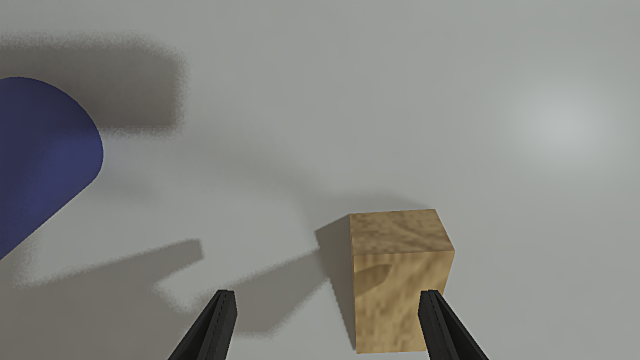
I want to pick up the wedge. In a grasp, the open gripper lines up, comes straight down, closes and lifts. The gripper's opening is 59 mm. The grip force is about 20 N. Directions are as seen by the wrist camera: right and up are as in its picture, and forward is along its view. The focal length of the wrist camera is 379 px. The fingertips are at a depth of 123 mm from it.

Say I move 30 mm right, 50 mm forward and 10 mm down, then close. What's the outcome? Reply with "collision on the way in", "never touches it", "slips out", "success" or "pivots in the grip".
success
